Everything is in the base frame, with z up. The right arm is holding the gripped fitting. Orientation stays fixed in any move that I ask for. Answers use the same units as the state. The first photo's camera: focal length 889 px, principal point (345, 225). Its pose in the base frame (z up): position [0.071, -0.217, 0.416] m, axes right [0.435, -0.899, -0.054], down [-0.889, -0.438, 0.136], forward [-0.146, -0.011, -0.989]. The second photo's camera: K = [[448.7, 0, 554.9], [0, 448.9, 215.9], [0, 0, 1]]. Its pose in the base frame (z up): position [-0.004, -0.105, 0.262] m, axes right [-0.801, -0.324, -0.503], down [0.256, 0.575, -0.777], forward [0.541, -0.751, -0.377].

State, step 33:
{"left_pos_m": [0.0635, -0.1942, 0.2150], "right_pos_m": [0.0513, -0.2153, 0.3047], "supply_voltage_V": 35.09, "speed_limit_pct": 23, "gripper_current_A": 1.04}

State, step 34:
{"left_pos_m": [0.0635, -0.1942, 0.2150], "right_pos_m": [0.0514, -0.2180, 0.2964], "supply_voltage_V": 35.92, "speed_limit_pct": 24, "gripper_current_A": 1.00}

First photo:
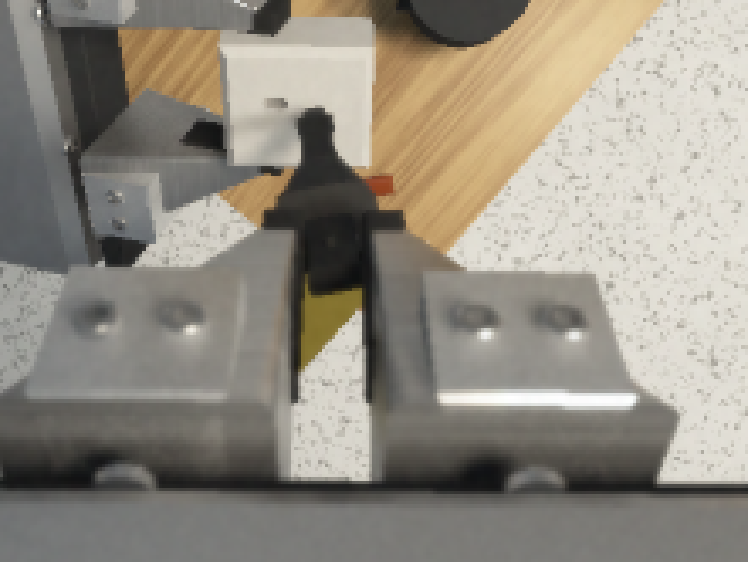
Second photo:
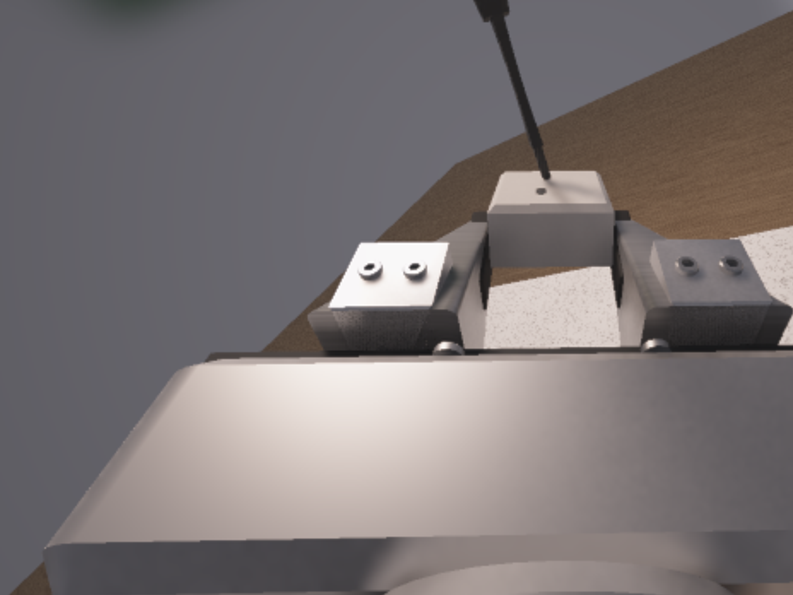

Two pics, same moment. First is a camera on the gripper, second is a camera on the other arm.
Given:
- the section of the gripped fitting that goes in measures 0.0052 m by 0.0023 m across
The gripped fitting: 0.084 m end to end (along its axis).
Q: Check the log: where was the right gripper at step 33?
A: [0.0513, -0.2153, 0.3047]
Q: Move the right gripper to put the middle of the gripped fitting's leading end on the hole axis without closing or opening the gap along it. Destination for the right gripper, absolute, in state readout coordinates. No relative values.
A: [0.0490, -0.2099, 0.2977]
